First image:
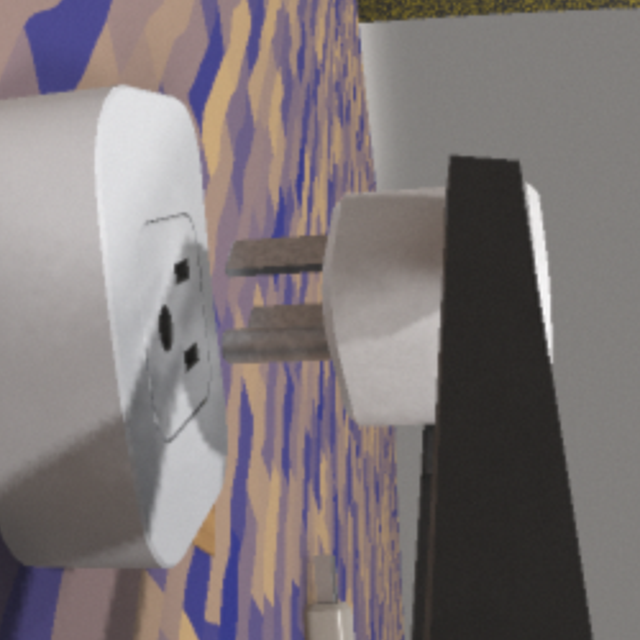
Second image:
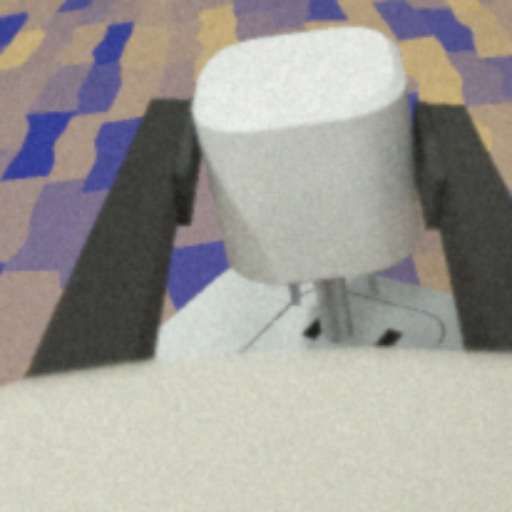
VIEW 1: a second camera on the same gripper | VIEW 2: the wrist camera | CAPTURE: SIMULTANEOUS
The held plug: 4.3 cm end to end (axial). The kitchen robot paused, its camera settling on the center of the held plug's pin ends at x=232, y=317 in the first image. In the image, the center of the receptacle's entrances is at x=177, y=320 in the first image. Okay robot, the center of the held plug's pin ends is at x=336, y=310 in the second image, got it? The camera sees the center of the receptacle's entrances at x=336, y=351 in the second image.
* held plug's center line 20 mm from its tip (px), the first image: x=373, y=309
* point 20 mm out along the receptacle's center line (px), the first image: x=316, y=312
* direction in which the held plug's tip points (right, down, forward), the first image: [-1.00, 0.07, 0.04]
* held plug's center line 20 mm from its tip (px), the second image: x=319, y=208
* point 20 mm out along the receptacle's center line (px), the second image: x=325, y=250
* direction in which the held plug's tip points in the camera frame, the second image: [0.15, 0.86, 0.49]
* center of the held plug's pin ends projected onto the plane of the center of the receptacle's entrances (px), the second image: x=340, y=348
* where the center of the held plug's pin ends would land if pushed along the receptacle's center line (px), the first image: x=179, y=320
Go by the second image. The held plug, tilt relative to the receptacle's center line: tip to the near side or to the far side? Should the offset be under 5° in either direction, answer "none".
none
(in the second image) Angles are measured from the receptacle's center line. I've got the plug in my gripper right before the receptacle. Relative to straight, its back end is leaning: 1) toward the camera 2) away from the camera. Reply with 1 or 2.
1
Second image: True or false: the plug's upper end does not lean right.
true
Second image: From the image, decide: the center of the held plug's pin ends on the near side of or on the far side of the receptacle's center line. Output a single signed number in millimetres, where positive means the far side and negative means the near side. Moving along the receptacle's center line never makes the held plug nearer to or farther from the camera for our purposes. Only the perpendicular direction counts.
1
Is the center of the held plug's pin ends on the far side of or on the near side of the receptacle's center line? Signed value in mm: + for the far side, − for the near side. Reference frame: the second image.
1
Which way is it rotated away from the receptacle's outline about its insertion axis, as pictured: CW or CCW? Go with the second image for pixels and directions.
CCW
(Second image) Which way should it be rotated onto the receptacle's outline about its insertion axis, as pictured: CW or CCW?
CW
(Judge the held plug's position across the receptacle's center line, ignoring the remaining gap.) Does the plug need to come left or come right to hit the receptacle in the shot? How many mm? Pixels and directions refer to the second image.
Left, 1 mm
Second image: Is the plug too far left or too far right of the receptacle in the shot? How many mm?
Right, 1 mm
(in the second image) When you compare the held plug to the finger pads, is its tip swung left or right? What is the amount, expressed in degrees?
10° right
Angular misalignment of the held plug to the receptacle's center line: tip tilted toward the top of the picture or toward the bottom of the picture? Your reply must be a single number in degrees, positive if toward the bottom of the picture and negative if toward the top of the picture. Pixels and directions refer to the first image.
-1
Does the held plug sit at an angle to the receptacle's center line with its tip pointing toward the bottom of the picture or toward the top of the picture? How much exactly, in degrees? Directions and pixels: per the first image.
1° up
